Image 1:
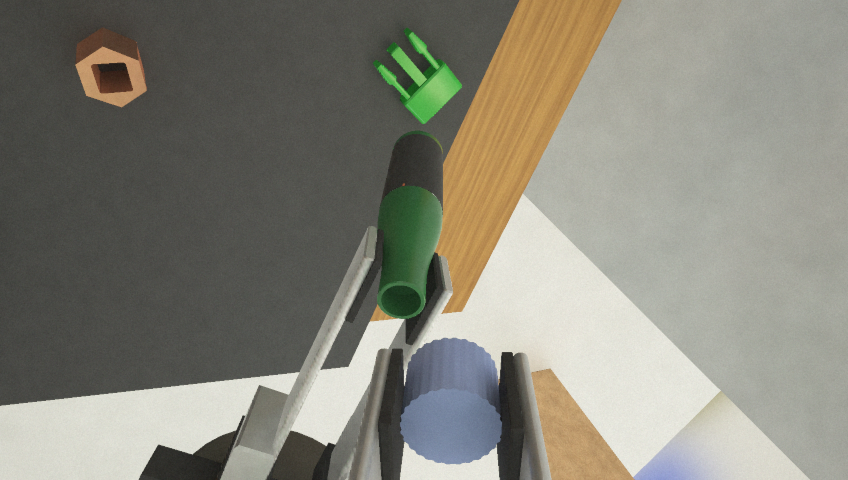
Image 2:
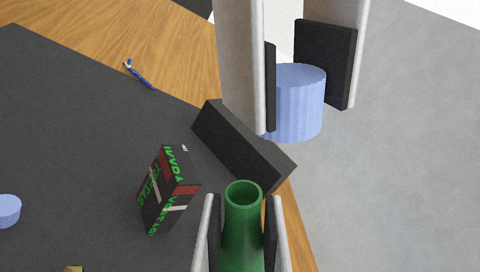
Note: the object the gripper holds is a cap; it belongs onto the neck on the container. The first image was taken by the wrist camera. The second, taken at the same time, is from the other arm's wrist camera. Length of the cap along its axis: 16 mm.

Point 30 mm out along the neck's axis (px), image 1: (391, 388)
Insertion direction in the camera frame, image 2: [-0.01, 0.80, 0.59]
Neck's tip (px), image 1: (401, 301)
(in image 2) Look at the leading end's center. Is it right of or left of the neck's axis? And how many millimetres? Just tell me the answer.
11.9 mm right
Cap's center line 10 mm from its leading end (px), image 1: (451, 406)
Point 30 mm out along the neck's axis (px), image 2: (245, 119)
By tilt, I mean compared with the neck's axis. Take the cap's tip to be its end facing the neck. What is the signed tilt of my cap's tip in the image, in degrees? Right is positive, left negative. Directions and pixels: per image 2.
5°
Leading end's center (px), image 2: (285, 125)
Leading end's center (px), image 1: (451, 374)
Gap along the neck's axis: 24.9 mm
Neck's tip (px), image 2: (243, 193)
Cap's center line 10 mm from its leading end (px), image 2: (286, 94)
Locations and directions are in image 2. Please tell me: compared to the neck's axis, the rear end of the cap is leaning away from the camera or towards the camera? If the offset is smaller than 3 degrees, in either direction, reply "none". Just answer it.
Away
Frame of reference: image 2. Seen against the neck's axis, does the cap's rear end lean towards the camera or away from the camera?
Away
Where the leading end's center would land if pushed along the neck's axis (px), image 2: (278, 182)
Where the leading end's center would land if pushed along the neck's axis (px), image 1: (450, 304)
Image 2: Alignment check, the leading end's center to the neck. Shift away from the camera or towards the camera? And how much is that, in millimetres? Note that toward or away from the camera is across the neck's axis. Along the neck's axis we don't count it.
6.3 mm towards
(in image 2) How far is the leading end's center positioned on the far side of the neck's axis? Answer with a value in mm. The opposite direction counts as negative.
+6.3
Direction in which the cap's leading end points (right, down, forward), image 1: [0.06, -0.44, 0.90]
